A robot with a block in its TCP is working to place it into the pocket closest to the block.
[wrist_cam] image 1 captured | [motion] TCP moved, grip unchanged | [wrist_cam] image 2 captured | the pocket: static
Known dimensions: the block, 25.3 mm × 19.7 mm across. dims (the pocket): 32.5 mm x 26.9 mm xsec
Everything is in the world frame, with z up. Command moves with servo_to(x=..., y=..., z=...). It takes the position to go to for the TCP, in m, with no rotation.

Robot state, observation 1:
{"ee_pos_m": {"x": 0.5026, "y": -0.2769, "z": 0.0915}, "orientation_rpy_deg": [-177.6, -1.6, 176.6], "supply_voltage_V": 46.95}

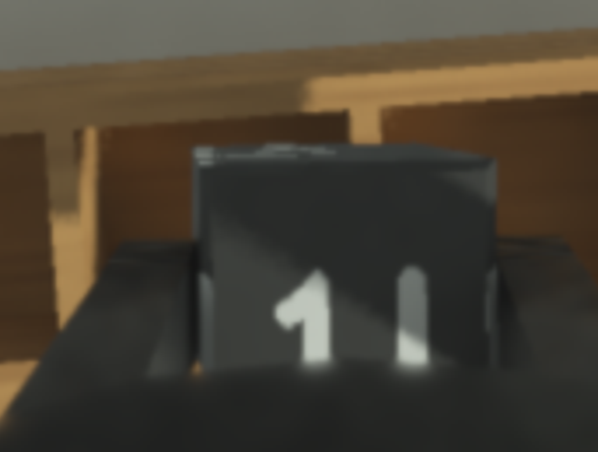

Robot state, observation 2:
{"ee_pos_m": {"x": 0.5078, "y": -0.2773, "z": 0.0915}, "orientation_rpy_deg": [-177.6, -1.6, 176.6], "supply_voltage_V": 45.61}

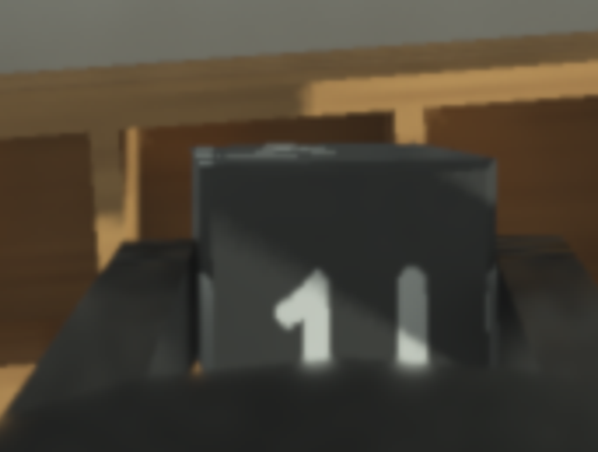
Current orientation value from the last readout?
[-177.6, -1.6, 176.6]
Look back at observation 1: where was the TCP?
{"x": 0.5026, "y": -0.2769, "z": 0.0915}
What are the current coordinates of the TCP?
{"x": 0.5078, "y": -0.2773, "z": 0.0915}
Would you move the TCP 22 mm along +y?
servo_to(x=0.5078, y=-0.2553, z=0.0915)
